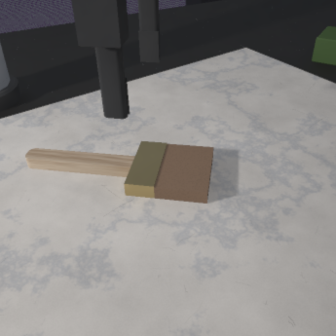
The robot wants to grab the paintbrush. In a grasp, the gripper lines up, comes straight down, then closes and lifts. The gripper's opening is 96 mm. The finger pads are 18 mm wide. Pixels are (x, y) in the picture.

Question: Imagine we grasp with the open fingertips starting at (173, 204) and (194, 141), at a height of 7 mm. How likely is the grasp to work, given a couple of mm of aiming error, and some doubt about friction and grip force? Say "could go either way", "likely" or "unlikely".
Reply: likely
